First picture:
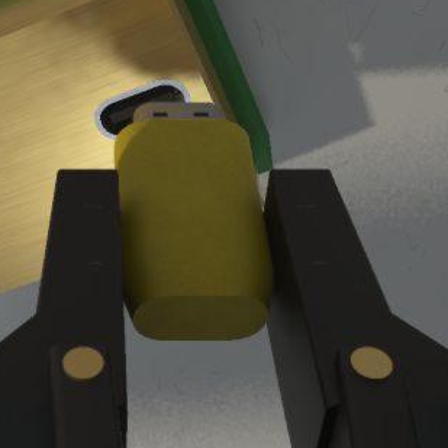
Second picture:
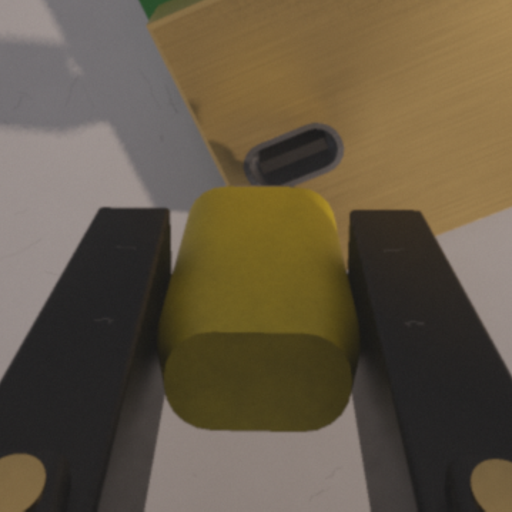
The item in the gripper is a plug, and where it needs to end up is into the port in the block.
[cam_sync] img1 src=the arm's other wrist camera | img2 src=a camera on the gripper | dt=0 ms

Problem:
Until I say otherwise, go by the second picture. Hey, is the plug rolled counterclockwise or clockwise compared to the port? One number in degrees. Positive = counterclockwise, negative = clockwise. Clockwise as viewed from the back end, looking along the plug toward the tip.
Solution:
-24.4
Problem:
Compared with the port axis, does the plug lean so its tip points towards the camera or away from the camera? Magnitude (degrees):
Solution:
7.1° away
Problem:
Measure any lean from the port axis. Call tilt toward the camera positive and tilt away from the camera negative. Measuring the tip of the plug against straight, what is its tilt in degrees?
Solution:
-7.1°
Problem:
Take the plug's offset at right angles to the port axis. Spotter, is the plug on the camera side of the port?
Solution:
No
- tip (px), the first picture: (177, 116)
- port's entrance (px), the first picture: (142, 110)
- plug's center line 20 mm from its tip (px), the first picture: (187, 204)
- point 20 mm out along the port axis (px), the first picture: (148, 181)
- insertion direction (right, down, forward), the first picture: [0.00, -0.62, 0.79]
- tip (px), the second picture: (261, 205)
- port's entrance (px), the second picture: (293, 158)
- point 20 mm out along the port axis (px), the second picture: (299, 223)
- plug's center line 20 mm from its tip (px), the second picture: (260, 269)
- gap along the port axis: 8.0 mm
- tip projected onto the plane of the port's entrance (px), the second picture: (261, 180)
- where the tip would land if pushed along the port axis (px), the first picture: (174, 90)
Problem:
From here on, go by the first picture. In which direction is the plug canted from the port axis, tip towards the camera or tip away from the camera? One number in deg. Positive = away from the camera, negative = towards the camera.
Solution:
-7.1
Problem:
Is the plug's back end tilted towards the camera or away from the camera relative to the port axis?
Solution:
away
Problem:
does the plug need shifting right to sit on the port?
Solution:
no
